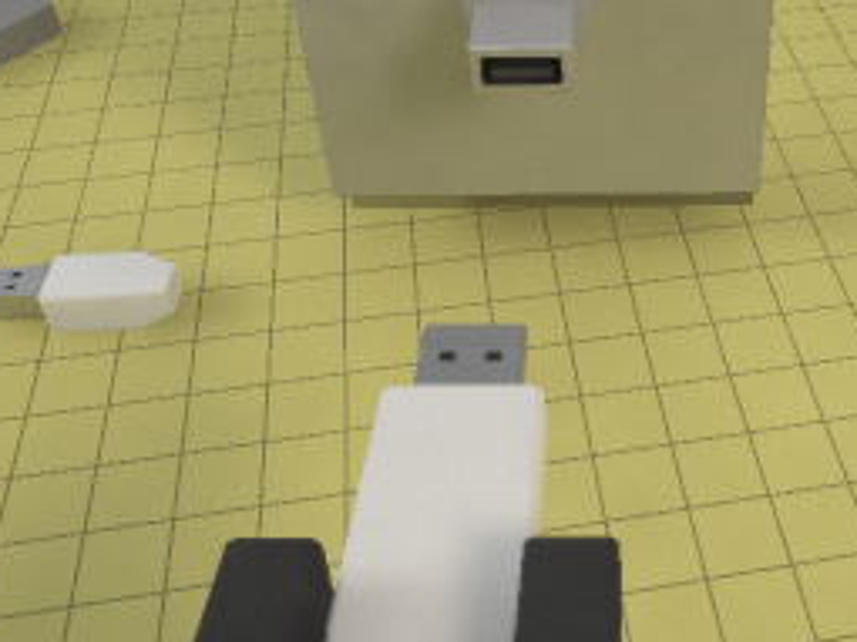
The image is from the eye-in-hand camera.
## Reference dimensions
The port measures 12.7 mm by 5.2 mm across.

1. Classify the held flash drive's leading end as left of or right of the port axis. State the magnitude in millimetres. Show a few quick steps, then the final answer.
Leading end at (477, 337), port at (521, 70)
Gap along the axis ≈ 59.3 mm
Pushed straight in, it lands at (511, 66)
Its miss has a component of 10.2 px left
Scale that way ≈ 6.46 px/mm
Offset = 10.2 / 6.46 = 1.6 mm
Answer: 1.6 mm left

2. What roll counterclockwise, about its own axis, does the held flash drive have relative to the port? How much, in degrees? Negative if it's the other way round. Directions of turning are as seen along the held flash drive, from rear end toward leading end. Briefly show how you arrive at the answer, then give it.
Across its leading end, its midline runs from (426, 337) to (527, 337)
Matched to the port, that would run from (426, 337) to (527, 337)
So it's rolled about 0°
Answer: 0

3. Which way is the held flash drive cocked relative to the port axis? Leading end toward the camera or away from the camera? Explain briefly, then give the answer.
Leading end at (477, 337)
30 mm back along its center line: (445, 538)
If it were straight, that would be at (450, 550)
The difference has a component of 11.2 px toward the camera
At about 5.98 px/mm, that's 11.2 / 5.98 = 1.9 mm
Its rear end leans asin(1.9 / 30) = 4° that way, so its leading end points away from the camera
Answer: away

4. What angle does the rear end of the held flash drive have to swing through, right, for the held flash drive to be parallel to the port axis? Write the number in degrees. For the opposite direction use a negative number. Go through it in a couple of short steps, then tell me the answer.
Leading end at (477, 337)
30 mm back along its center line: (445, 538)
If it were straight, that would be at (450, 550)
The difference has a component of 5.9 px left
At about 10.09 px/mm, that's 5.9 / 10.09 = 0.6 mm
Its rear end leans asin(0.6 / 30) = 1° that way, so its leading end points right
Answer: 1
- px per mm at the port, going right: 6.4
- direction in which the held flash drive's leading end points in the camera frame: [-0.01, -0.59, 0.81]
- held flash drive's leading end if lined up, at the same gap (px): (490, 342)
